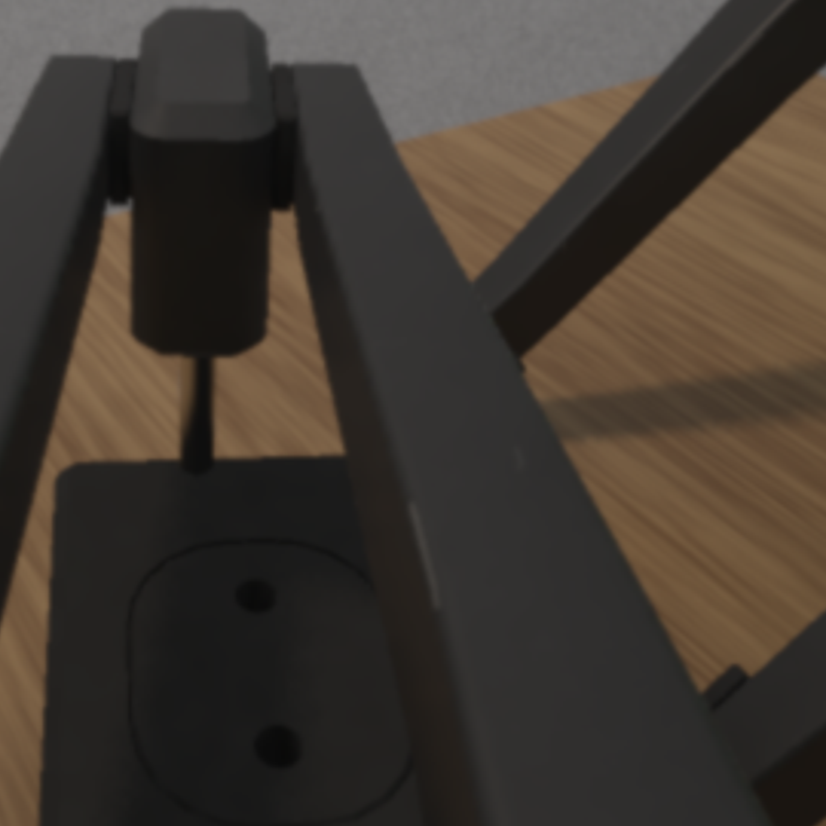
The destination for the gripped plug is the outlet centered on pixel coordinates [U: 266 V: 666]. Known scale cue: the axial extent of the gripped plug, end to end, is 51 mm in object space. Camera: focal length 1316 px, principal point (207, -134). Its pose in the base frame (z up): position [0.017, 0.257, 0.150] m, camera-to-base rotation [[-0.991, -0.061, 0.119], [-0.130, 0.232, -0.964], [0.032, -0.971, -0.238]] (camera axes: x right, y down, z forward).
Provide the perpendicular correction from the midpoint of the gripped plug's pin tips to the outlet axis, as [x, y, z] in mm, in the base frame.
[-12.2, 33.3, 0.0]
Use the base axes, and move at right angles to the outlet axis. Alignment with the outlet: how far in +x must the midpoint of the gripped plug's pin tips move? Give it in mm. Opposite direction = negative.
-12.2
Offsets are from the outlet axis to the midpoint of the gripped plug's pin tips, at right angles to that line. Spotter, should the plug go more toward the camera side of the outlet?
Yes
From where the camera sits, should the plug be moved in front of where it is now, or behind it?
in front
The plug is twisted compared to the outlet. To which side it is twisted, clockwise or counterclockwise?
Clockwise
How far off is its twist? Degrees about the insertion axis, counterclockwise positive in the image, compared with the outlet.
-5
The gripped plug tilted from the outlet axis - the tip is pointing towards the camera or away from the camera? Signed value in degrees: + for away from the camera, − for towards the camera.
+2
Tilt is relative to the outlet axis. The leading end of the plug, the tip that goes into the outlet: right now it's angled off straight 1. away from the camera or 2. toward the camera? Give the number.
1
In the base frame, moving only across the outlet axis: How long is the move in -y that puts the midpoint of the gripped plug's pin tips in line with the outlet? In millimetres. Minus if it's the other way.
-33.3
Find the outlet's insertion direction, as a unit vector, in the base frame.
[0.00, 0.00, -1.00]
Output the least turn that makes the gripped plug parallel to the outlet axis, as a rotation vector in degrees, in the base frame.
[2, -1, 0]
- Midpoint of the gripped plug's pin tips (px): (197, 413)
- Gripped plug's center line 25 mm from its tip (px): (200, 243)
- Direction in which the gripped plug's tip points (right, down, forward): [-0.02, 0.96, 0.27]
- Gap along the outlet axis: 4.7 mm
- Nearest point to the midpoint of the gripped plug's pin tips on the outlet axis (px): (268, 628)
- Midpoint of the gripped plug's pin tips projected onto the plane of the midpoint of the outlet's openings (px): (196, 444)
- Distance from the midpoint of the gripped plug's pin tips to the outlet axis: 35.5 mm
